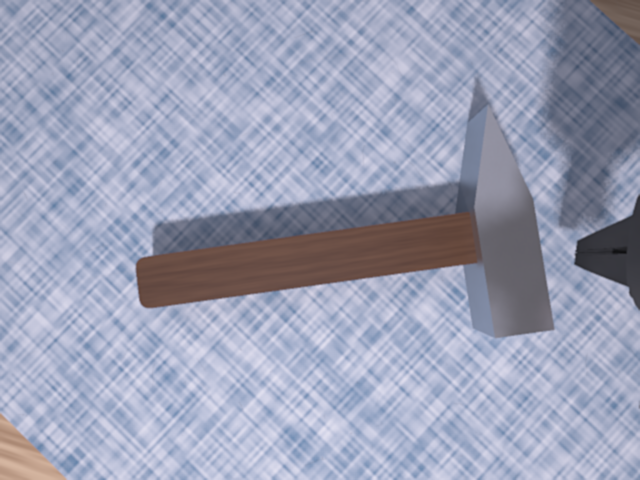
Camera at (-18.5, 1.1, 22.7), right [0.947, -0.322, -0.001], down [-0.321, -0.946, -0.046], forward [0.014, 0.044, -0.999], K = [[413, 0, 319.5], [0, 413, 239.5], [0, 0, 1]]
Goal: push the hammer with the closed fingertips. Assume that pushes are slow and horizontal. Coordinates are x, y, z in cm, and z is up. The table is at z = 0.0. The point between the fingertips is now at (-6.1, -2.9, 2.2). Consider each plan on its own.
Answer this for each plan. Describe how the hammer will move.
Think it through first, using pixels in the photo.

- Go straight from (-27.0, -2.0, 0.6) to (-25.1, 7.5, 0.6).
Center of mass: (479, 243)
Path: (188, 366) to (166, 185)
Looking along the push, its line passes 15.9 cm left of the center of mass.
Pushing on the left turns it clockwise.
Answer: It slides, and turns clockwise by about 25° (seen from above).

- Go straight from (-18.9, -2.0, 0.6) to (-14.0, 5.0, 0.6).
Center of mass: (479, 243)
Path: (332, 316) to (375, 165)
Looking along the push, its line passes 6.2 cm left of the center of mass.
Pushing on the left turns it clockwise.
Answer: It slides, and turns clockwise by about 50° (seen from above).

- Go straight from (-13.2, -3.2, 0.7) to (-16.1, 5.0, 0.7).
Center of mass: (479, 243)
Path: (441, 304) to (338, 176)
Looking along the push, its line passes 3.4 cm left of the center of mass.
Pushing on the left turns it clockwise.
Answer: It slides, and turns clockwise by about 40° (seen from above).

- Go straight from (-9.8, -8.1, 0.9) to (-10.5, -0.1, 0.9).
Center of mass: (479, 243)
Path: (537, 372) to (471, 231)
The line of the push goes through the center of mass.
That leaves almost no lever to turn it.
Answer: It slides along with almost no turn.

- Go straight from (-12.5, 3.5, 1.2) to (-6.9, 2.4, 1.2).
Center of mass: (479, 243)
Path: (415, 179) to (520, 165)
Looking along the push, its line passes 3.8 cm left of the center of mass.
Pushing on the left turns it clockwise.
Answer: It slides, and turns clockwise by about 30° (seen from above).
